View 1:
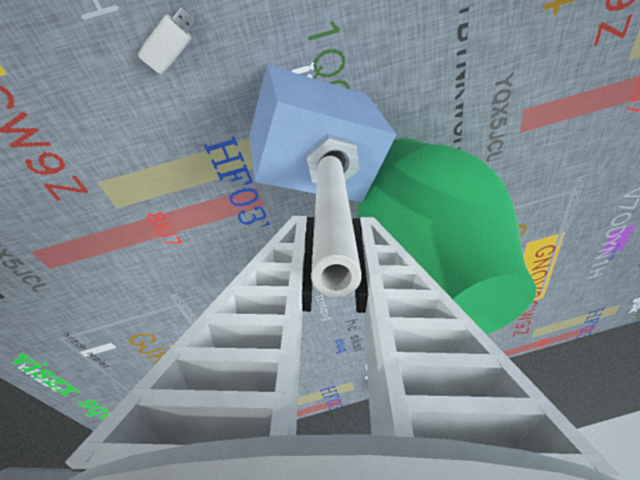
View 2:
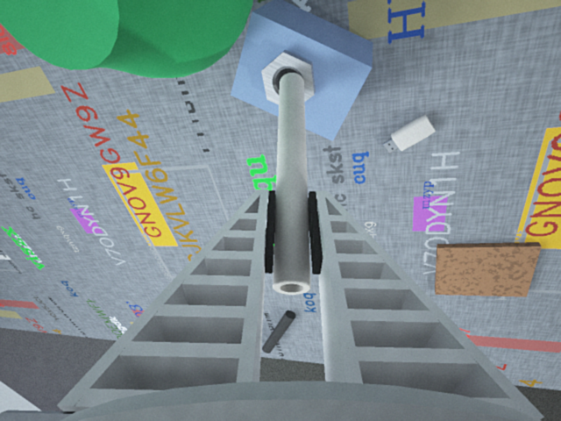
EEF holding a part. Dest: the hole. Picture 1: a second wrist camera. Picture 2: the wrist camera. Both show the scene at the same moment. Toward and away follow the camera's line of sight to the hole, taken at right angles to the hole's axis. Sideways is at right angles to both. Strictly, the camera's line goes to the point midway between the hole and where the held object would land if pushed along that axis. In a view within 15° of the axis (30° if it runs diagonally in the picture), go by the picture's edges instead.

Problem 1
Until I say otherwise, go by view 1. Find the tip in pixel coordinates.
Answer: (329, 168)

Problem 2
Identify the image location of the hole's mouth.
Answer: (333, 164)

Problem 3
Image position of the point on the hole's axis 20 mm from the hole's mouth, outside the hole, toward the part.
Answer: (344, 189)

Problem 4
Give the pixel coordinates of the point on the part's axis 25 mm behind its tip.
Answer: (330, 184)

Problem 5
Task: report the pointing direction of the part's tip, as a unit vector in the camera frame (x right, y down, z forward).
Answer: [0.01, -0.42, 0.91]

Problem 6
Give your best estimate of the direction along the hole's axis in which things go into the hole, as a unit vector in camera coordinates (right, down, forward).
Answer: [-0.19, -0.66, 0.73]

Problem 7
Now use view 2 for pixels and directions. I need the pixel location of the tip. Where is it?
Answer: (291, 83)

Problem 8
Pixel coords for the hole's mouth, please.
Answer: (287, 83)

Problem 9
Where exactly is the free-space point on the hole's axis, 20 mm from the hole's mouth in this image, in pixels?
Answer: (278, 98)

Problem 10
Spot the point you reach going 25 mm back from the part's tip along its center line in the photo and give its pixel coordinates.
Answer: (291, 121)

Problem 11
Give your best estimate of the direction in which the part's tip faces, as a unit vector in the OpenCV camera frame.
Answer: [0.02, -0.83, 0.56]

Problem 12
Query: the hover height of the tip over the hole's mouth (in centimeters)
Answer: 0.21

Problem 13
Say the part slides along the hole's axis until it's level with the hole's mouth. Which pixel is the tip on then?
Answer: (292, 82)

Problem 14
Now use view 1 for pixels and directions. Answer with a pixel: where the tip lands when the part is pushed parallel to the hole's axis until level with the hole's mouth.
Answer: (328, 165)

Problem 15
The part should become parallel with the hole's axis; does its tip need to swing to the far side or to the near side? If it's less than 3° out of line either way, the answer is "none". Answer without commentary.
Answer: near side

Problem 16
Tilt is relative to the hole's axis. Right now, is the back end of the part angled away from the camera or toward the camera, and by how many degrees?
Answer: Toward the camera, 20 degrees

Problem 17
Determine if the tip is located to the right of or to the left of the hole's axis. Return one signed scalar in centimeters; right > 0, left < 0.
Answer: -0.22

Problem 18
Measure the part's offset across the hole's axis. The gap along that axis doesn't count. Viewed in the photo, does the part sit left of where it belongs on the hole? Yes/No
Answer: Yes

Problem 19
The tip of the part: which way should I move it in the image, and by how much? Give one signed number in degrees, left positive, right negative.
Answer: 4°

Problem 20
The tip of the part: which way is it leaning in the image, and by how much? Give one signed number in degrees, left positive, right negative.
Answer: -4°

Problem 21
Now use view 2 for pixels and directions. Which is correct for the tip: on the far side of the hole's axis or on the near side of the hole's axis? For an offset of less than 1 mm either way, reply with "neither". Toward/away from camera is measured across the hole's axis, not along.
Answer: near side

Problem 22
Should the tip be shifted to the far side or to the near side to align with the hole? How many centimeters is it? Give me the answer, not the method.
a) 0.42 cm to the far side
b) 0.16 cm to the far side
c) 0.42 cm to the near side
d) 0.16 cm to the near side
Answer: b
